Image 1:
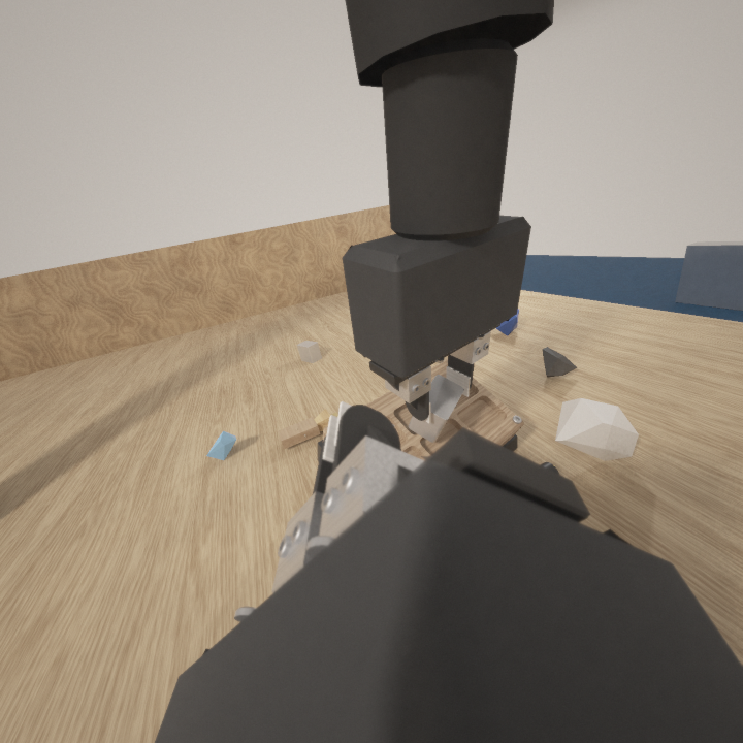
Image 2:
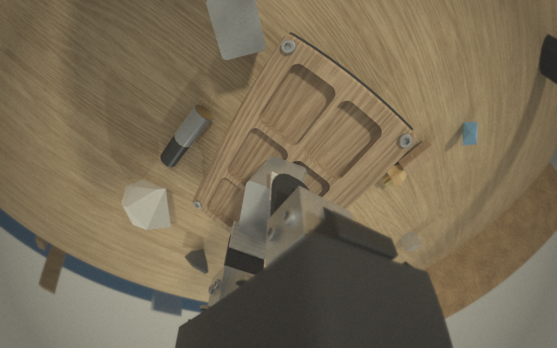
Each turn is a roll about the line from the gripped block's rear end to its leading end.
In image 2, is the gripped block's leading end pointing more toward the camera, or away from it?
Away
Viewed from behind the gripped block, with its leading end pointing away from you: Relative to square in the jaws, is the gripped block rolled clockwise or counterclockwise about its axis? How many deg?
Counterclockwise, 20°
